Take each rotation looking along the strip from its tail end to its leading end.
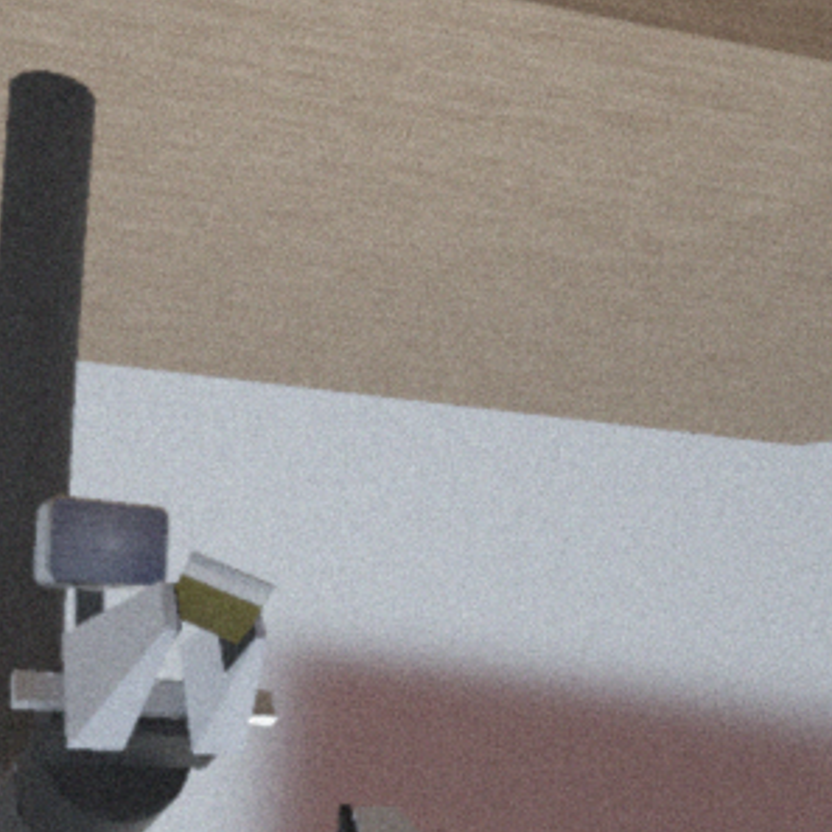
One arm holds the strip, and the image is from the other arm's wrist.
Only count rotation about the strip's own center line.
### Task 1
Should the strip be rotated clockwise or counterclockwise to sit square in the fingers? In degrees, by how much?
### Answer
Clockwise, 24.0 deg
